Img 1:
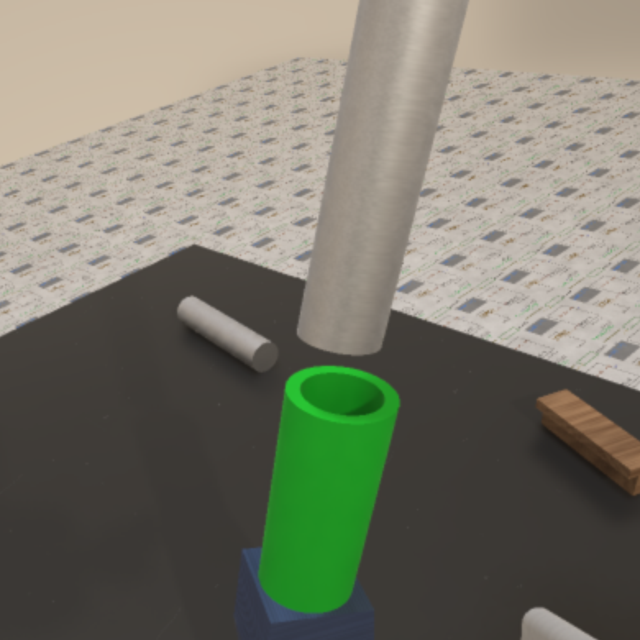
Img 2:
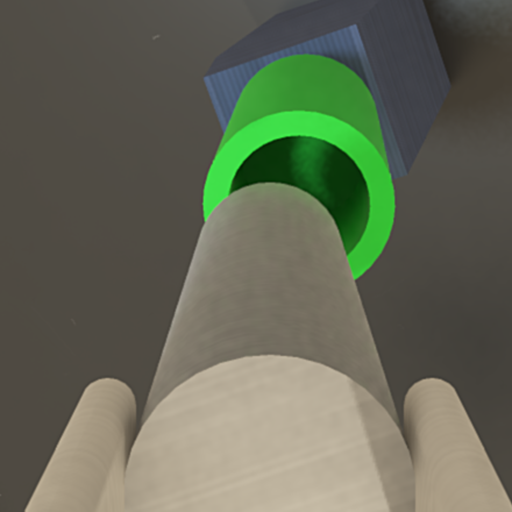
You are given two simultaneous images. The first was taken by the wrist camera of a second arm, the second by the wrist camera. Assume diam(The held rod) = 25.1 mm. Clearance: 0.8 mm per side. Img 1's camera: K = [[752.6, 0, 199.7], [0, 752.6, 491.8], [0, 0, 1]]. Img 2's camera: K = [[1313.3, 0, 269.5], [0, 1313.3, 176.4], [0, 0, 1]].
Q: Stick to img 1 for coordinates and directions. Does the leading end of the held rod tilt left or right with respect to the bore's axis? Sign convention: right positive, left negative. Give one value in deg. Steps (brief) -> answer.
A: Leading end at (338, 338)
50 mm back along its center line: (379, 155)
If it were straight, that would be at (372, 158)
The difference has a component of 6.2 px right
At about 3.94 px/mm, that's 6.2 / 3.94 = 1.6 mm
Its back end leans asin(1.6 / 50) = 2° that way, so its leading end points left
So: -2

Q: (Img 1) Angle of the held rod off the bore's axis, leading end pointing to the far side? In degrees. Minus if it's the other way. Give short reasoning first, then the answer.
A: If it were straight, the held rod would be seen about 65° from end-on
It's seen about 71° from end-on
Its back end leans 71 - 65 = 6° to the far side, so its leading end points to the near side
So: -6

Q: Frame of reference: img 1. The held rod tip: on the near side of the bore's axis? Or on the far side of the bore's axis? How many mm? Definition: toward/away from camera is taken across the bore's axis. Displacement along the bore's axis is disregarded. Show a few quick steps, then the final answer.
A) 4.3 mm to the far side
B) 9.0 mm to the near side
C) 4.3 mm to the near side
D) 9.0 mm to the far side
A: Img 1: leading end at (338, 338), bore at (342, 393)
Img 2: leading end at (269, 254), bore at (298, 205)
Let g be the gap along the axis, d the offset away from img 1's camera, and s the offset to the right in img 1
s ≈ -4.1 mm
In img 1 it looks 15.6 mm out along the axis: 0.88 g + 0.48 d = 15.6
In img 2 it looks 8.9 mm out along the axis: 0.24 g - 0.97 d + 0.03 s = 8.9
Solving: g = 20.1 mm, d = -4.3 mm
So: C
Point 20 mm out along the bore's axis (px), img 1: (353, 334)
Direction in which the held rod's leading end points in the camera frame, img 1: [-0.11, 0.84, 0.53]
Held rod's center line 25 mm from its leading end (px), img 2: (269, 283)
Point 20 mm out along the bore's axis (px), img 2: (296, 233)
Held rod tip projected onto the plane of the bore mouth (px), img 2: (274, 224)
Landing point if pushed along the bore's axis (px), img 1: (327, 397)

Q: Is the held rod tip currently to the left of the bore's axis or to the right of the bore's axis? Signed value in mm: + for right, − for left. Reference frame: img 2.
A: -4.5
